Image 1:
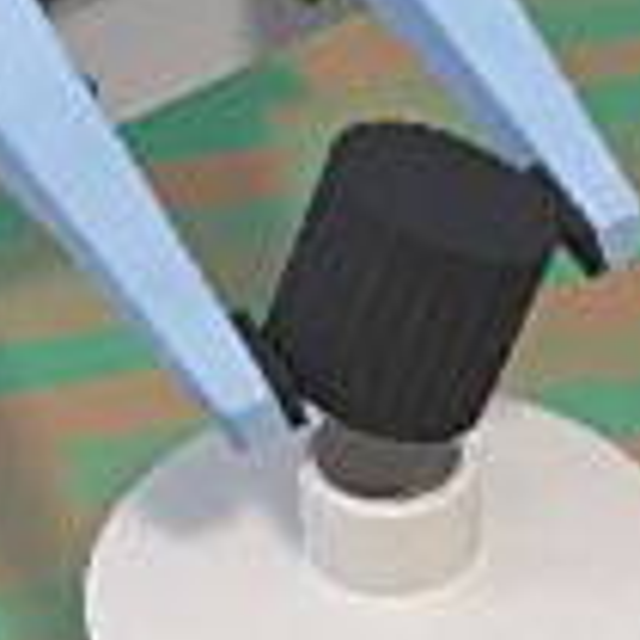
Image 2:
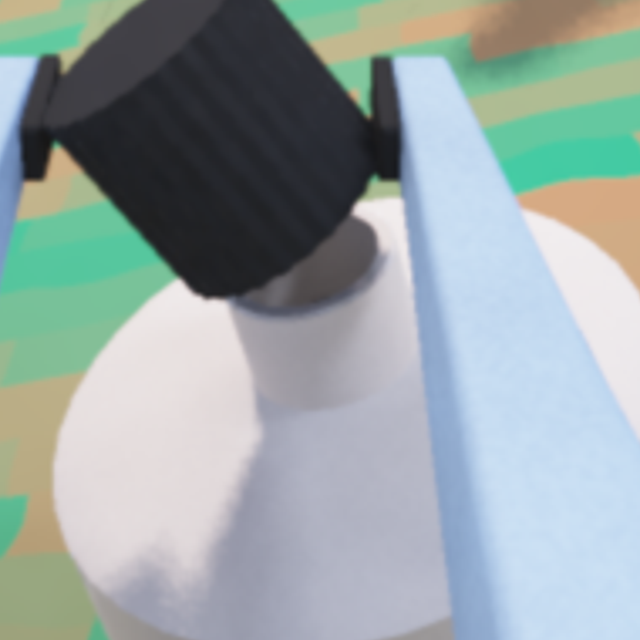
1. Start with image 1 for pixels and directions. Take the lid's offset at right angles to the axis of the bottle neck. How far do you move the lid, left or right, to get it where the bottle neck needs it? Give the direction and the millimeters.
1.0 mm right
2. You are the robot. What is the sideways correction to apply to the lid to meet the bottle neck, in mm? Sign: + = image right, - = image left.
+1.0 mm
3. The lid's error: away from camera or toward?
Away from the camera.
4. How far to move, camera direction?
3.2 mm toward the camera.
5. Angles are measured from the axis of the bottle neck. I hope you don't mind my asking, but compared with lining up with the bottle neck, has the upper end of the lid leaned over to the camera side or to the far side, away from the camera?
Far side
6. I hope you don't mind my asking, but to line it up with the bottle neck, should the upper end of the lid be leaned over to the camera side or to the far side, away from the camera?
Camera side
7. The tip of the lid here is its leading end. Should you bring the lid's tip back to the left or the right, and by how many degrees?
The right, 21.4°
